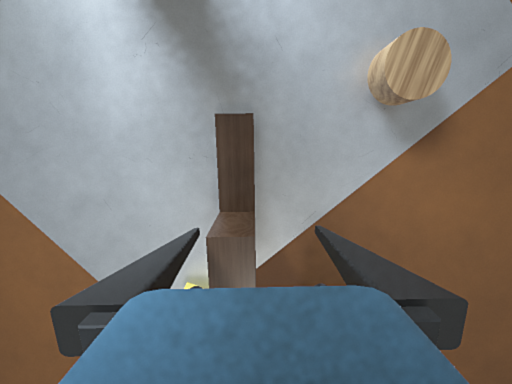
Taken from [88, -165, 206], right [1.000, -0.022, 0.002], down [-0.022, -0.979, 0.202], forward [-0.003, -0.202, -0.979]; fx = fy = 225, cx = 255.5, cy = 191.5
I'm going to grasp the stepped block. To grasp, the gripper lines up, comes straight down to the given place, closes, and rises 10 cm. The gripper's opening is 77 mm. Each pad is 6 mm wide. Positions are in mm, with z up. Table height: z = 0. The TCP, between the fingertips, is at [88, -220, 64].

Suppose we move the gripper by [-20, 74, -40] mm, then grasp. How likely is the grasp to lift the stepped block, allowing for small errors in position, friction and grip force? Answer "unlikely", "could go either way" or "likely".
unlikely

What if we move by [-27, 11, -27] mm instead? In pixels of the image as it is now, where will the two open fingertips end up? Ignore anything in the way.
[172, 205] and [271, 203]

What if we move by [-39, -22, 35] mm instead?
[115, 296] and [258, 293]

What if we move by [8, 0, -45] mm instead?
[221, 211] and [310, 209]

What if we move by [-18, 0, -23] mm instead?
[183, 220] and [283, 218]
